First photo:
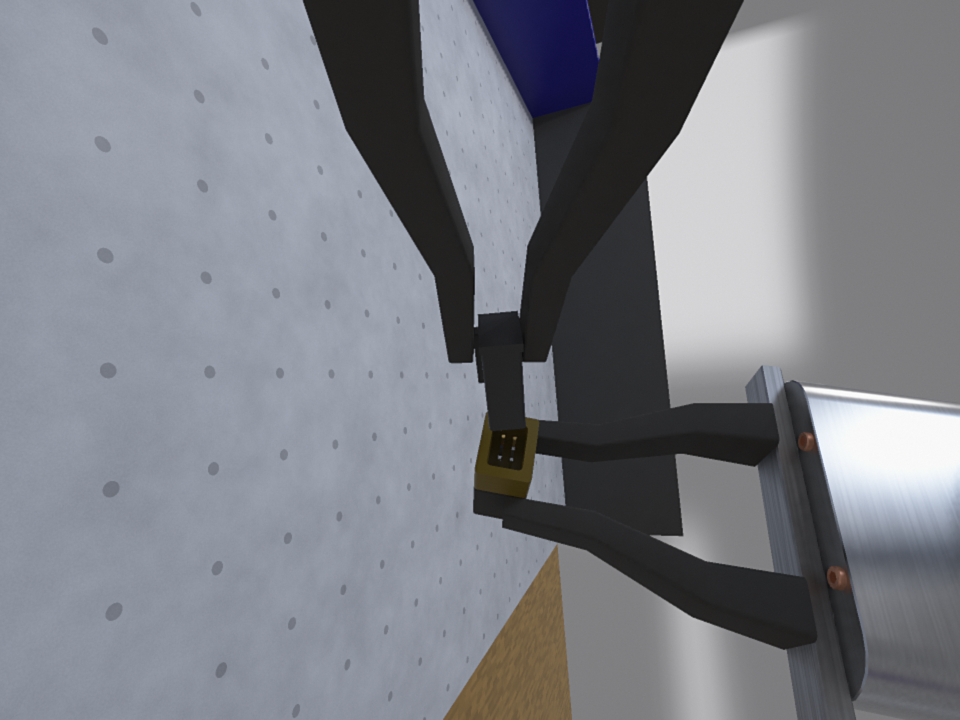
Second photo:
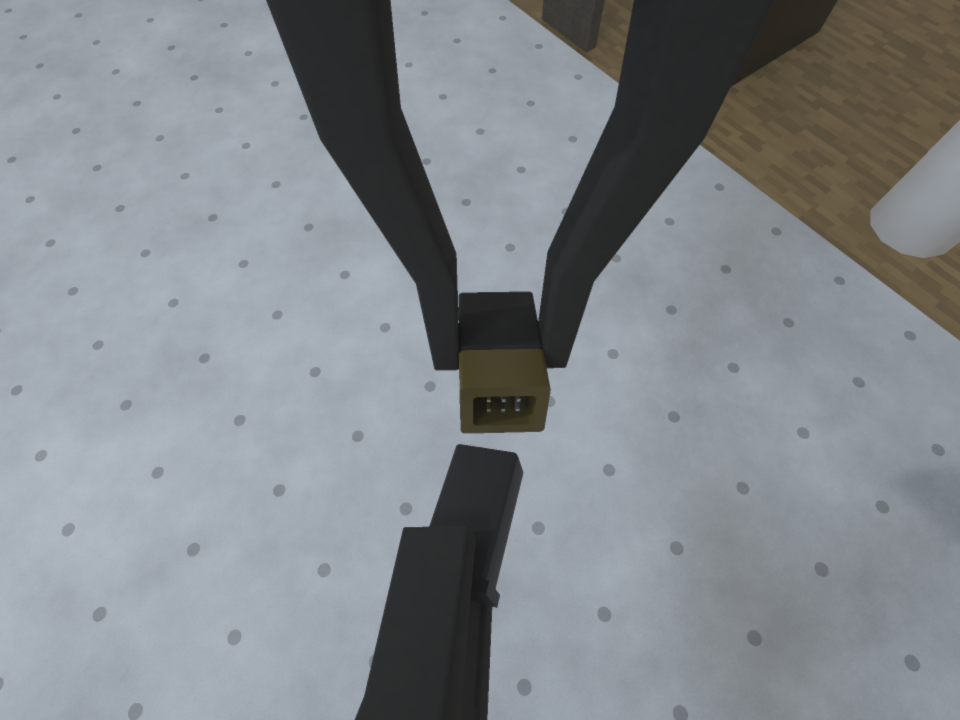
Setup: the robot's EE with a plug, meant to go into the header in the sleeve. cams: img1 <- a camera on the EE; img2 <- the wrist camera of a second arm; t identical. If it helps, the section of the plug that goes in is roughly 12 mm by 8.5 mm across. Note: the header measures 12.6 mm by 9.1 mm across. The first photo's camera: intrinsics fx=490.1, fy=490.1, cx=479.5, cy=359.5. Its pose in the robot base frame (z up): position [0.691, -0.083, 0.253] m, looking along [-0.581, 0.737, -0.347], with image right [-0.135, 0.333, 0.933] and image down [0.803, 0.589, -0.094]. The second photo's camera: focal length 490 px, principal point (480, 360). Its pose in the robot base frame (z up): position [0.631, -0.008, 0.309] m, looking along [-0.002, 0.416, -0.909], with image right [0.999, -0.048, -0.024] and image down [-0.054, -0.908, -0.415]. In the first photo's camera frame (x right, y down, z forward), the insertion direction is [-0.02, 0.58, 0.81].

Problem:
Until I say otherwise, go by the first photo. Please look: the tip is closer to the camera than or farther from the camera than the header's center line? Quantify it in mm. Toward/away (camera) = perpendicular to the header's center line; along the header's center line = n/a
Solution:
3.2 mm farther
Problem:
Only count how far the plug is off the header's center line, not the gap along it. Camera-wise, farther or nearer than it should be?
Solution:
Farther
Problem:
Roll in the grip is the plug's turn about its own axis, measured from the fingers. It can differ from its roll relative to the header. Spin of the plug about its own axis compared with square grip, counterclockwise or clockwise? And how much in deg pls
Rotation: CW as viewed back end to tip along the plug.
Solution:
1° clockwise
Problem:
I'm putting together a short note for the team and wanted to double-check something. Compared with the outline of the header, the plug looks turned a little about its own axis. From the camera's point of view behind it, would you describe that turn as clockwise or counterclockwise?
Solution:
Counterclockwise
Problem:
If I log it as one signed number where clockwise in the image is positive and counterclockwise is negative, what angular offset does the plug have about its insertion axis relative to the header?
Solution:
-12°
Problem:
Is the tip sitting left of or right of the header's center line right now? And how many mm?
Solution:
1.5 mm left
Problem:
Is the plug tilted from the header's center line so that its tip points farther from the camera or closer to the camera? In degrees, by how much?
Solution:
18° closer
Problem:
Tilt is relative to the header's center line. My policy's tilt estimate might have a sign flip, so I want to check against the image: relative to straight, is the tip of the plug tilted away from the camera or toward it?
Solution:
The tip is tilted toward the camera.
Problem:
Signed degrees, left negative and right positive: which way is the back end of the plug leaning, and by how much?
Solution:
-10°
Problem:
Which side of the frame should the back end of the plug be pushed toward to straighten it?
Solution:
Right
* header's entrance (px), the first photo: (507, 444)
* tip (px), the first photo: (506, 413)
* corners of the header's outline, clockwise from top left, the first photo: (494, 420), (528, 426), (522, 471), (485, 464)
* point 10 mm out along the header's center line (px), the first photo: (510, 426)
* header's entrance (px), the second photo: (503, 411)
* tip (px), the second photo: (490, 458)
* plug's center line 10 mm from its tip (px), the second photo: (476, 508)
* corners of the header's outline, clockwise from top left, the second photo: (472, 397), (536, 395), (533, 424), (472, 425)
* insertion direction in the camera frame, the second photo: [-0.04, -0.70, 0.71]
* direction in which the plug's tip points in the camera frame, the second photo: [0.27, -0.79, 0.56]
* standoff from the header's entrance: 10.1 mm
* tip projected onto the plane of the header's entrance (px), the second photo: (488, 416)
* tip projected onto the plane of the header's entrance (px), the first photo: (503, 432)
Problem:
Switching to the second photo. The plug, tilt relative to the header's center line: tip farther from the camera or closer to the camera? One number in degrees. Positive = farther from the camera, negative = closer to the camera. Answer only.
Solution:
-9
